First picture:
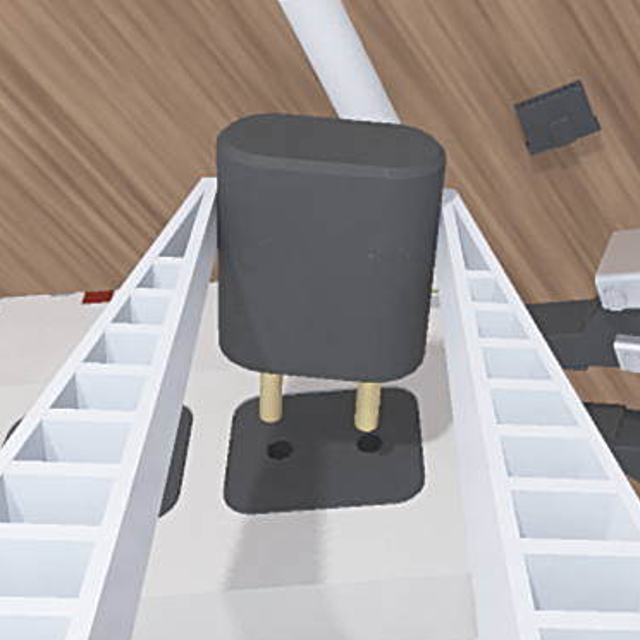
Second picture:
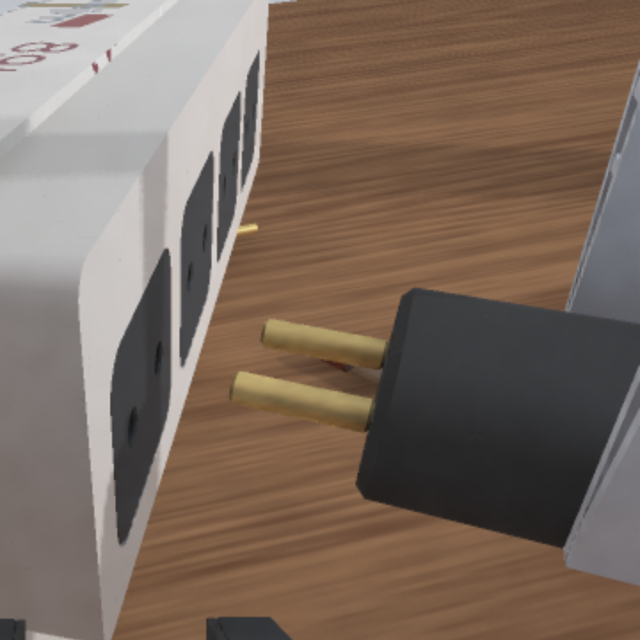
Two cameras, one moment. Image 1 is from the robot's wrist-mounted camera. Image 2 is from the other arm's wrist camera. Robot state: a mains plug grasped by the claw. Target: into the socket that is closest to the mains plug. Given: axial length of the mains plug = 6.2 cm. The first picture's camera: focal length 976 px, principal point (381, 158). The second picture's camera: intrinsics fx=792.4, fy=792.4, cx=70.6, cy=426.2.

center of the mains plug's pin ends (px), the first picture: (318, 420)
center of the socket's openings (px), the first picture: (324, 445)
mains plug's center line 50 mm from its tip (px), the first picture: (329, 200)
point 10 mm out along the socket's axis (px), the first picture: (320, 411)
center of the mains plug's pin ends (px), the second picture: (248, 357)
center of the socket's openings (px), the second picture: (146, 391)
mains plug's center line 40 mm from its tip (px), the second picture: (567, 422)
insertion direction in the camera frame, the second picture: [-0.96, -0.10, 0.27]
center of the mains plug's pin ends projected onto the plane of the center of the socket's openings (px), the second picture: (145, 349)
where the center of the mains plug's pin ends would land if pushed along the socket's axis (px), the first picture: (325, 472)
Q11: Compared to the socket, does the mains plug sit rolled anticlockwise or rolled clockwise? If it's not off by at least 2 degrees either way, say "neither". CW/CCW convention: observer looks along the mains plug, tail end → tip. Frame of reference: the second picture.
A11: clockwise
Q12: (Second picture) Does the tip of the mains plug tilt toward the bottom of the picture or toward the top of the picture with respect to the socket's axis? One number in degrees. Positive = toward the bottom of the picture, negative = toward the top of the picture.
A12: -7
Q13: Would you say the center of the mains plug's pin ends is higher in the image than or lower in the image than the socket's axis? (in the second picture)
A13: higher
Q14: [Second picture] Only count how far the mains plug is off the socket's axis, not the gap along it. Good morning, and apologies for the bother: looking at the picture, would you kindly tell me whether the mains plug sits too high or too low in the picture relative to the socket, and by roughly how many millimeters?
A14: Too high, by 6 mm
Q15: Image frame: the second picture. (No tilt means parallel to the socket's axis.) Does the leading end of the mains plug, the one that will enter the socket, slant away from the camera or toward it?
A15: away
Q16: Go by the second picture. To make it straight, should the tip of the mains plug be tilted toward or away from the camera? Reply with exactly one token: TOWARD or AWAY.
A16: TOWARD
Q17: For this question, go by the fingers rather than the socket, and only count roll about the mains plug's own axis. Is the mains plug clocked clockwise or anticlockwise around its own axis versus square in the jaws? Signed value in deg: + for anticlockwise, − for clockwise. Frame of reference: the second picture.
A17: -5
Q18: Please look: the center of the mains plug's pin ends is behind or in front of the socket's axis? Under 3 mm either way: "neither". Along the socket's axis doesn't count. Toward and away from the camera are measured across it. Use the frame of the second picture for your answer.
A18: in front
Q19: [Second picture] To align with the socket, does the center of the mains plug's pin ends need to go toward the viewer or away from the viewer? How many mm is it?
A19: away, 4 mm
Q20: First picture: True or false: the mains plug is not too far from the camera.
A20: True
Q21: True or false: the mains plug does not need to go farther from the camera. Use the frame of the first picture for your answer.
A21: False
